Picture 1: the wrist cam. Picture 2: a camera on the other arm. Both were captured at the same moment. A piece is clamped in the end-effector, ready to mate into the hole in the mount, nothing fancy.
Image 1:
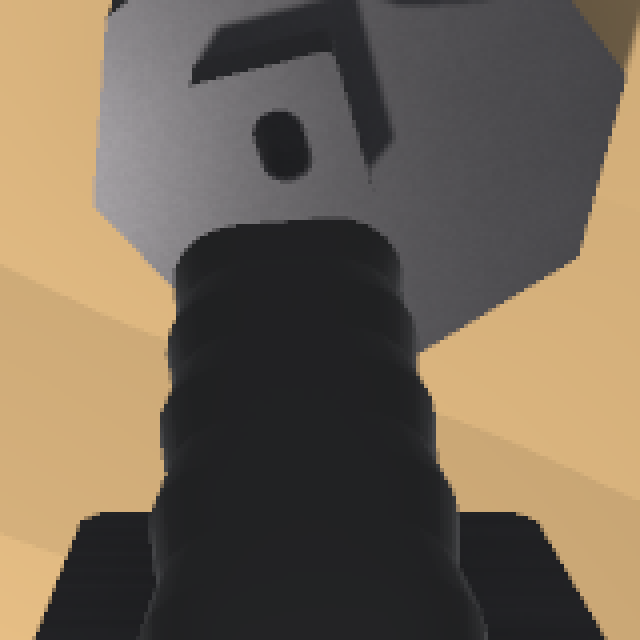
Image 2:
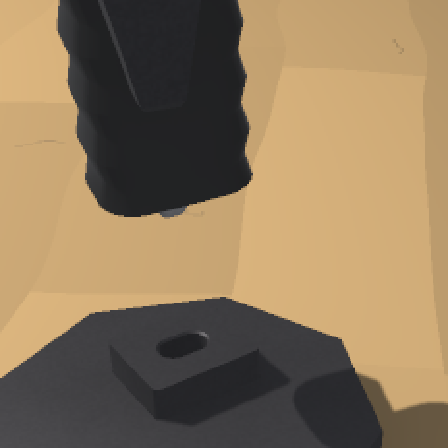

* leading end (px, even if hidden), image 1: (288, 283)
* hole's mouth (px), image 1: (283, 146)
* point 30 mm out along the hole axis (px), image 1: (290, 339)
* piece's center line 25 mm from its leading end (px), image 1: (308, 562)
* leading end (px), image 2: (172, 213)
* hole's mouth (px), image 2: (183, 344)
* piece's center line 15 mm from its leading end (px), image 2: (160, 113)
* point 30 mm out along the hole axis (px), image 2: (169, 167)
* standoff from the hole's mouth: 0.0231 m
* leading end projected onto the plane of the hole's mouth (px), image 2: (182, 344)
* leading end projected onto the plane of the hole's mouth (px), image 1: (283, 146)

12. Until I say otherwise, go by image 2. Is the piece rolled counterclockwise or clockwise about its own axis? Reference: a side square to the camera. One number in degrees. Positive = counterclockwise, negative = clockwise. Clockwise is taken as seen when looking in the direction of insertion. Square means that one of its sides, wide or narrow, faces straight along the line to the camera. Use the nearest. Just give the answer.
+16

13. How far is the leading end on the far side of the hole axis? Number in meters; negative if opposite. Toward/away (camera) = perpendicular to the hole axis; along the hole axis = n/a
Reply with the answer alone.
0.0000

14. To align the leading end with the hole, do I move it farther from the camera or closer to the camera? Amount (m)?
0.0000 m

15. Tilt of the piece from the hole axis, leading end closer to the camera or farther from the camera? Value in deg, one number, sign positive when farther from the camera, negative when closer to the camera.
+2

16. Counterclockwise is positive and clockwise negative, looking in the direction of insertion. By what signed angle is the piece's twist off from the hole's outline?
-11°

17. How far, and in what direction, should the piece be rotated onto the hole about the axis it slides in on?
11 degrees counterclockwise

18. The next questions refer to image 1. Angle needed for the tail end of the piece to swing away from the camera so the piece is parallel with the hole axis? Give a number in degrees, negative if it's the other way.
-3

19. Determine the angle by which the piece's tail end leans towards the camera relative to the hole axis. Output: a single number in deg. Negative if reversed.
-3

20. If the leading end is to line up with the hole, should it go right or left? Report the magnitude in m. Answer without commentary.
0.0000 m
